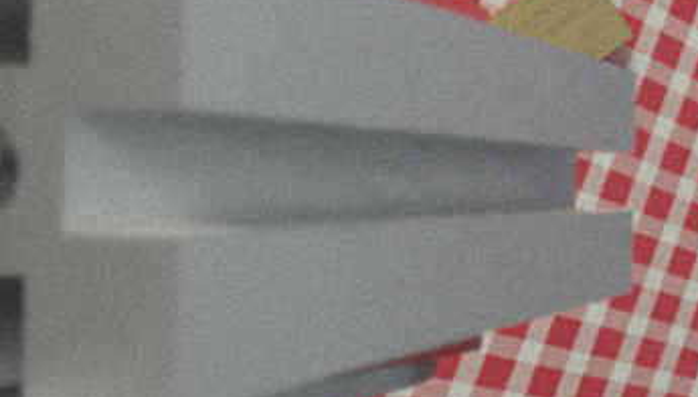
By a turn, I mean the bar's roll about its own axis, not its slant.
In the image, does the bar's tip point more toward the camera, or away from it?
Away
